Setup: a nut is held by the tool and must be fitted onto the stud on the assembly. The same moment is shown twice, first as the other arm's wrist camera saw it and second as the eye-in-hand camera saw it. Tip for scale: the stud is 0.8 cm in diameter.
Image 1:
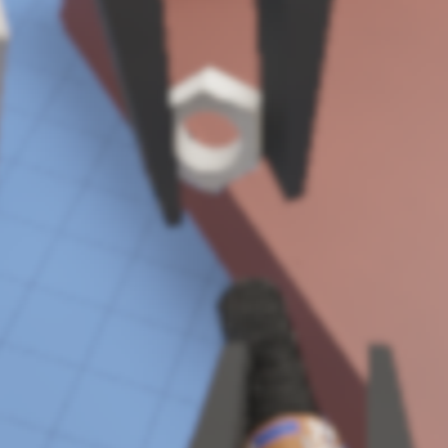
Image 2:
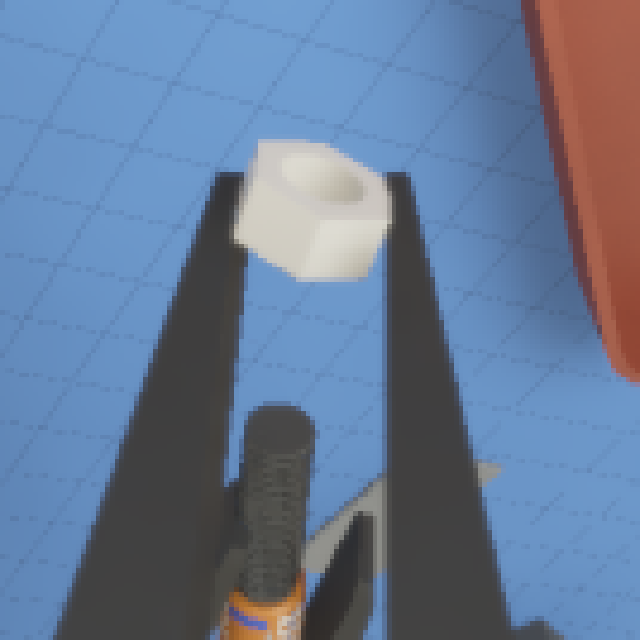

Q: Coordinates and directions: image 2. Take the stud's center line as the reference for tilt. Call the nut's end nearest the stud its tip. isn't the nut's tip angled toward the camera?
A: yes
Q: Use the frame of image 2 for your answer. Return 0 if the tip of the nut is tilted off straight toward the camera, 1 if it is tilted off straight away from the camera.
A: 0
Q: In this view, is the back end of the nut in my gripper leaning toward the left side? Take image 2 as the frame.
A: No
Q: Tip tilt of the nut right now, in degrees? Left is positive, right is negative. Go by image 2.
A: +14°
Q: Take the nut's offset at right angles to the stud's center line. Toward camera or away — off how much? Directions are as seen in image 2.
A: 3.8 mm toward the camera.
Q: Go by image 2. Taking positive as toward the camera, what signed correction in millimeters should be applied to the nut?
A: -3.8 mm
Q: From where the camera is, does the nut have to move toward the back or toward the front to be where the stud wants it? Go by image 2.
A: back
